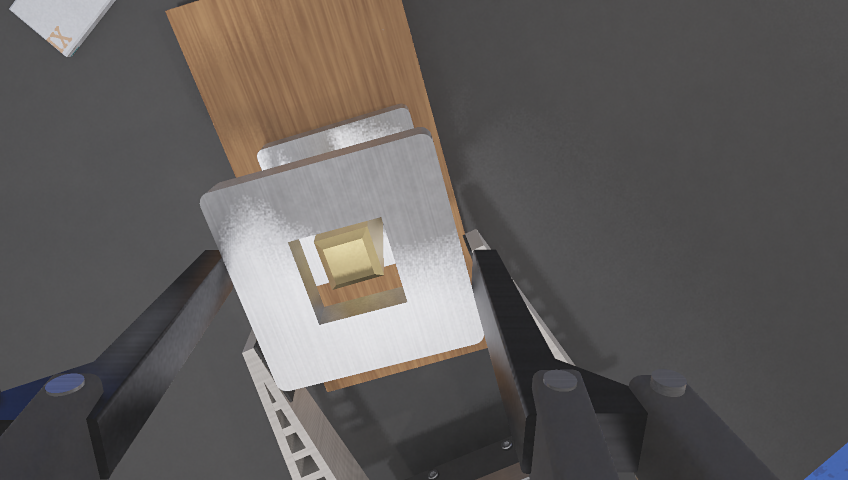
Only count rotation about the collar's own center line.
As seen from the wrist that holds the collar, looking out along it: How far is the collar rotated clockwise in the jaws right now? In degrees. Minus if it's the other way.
-16

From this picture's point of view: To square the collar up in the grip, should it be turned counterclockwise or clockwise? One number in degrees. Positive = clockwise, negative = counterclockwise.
16

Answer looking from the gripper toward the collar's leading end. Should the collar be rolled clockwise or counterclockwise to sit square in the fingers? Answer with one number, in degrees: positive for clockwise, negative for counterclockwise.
16
